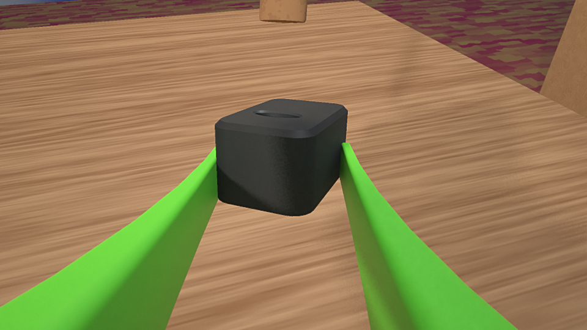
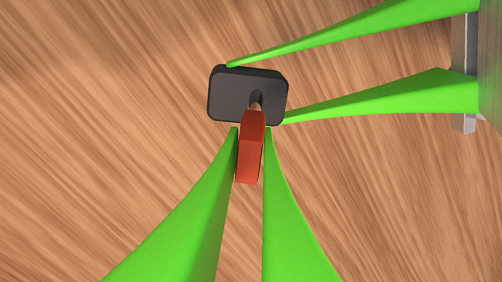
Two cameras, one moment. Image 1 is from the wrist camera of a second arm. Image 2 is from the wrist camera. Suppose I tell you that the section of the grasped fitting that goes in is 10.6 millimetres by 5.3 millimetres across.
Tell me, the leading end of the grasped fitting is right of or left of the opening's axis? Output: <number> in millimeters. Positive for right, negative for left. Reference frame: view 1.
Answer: 1
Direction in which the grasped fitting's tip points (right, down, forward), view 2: [0.04, -0.34, 0.94]
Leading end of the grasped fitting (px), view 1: (282, 21)
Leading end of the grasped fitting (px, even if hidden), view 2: (254, 115)
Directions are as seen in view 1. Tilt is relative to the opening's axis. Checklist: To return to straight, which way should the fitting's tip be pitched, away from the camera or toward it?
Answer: The tip should be pitched 5° away from the camera.
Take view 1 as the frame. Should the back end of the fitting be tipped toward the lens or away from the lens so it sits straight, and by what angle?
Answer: Toward the lens, 5°
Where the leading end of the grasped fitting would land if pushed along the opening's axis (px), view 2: (251, 102)
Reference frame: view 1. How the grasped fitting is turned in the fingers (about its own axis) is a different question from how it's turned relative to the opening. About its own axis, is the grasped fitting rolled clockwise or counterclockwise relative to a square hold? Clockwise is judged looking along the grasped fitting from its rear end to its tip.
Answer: Clockwise
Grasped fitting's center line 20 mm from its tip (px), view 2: (252, 132)
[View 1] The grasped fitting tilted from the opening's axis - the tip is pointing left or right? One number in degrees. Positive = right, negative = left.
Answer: -2
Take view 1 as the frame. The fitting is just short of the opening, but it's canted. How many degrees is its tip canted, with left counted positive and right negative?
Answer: +2°
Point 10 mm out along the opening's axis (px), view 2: (257, 109)
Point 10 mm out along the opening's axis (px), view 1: (278, 68)
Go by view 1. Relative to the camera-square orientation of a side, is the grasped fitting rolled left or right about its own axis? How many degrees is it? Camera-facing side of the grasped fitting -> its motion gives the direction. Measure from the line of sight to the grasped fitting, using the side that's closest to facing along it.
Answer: 23° left
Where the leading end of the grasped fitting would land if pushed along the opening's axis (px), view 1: (280, 112)
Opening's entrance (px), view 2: (255, 103)
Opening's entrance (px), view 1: (277, 113)
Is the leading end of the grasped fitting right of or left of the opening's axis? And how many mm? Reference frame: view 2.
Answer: 2 mm left
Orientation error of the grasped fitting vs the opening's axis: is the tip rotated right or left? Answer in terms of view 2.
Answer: Right
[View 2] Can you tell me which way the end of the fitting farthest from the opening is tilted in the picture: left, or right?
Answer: Left
